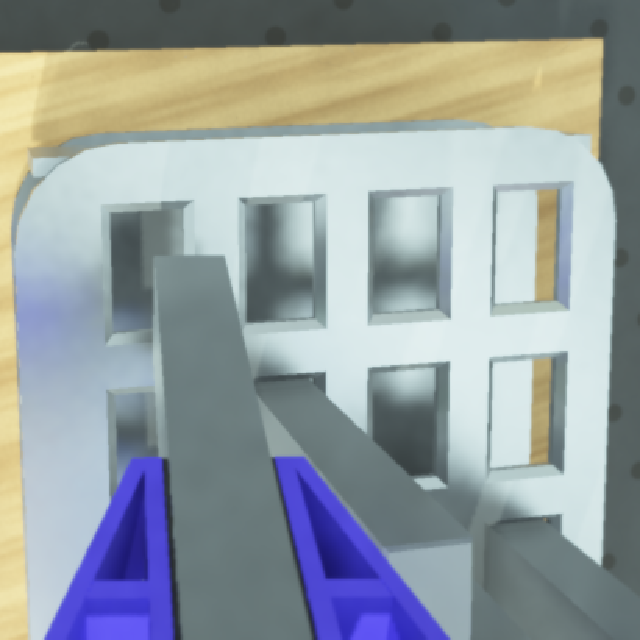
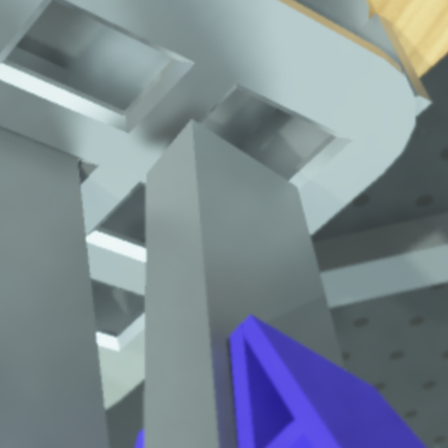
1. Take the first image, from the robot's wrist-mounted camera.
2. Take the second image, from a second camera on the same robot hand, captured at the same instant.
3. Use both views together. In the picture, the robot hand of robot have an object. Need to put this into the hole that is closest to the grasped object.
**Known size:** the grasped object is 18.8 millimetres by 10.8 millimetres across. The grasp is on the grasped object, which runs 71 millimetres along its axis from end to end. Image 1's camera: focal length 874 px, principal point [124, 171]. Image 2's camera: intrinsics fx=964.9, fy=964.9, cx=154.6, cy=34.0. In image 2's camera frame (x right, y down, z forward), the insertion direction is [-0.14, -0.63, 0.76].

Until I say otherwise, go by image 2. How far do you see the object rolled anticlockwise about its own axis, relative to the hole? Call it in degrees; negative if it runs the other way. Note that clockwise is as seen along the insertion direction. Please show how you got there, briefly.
Across its tip, its midline runs from [171, 146] to [270, 209]
Matched to the hole, that would run from [171, 146] to [270, 209]
So it's rolled about 0°
Answer: 0

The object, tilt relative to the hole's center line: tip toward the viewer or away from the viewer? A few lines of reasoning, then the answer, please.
Tip at [221, 178]
20 mm back along its center line: [232, 264]
If it were straight, that would be at [252, 296]
The difference has a component of 29.2 px toward the viewer
At about 4.68 px/mm, that's 29.2 / 4.68 = 6.2 mm
Its back end leans asin(6.2 / 20) = 18° that way, so its tip points away from the viewer
Answer: away

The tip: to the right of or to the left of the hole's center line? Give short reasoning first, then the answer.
Tip at [221, 178], hole at [262, 145]
Gap along the axis ≈ 4.4 mm
Pushed straight in, it lands at [216, 156]
Its miss has a component of 48.1 px to the left
Scale that way ≈ 6.87 px/mm
Offset = 48.1 / 6.87 = 7.0 mm
Answer: left

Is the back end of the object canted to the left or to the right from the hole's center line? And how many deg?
left, 3 degrees
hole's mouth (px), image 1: [149, 273]
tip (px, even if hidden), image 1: [187, 306]
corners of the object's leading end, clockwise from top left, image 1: [156, 256], [221, 256], [217, 353], [155, 354]
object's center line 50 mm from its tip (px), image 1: [221, 560]
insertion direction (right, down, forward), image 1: [-0.16, -0.12, 0.98]
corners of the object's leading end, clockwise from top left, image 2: [192, 121], [292, 185], [249, 233], [150, 171]
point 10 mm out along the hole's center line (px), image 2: [279, 197]
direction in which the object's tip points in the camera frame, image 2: [0.00, -0.39, 0.92]
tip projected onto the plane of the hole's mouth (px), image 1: [181, 299]
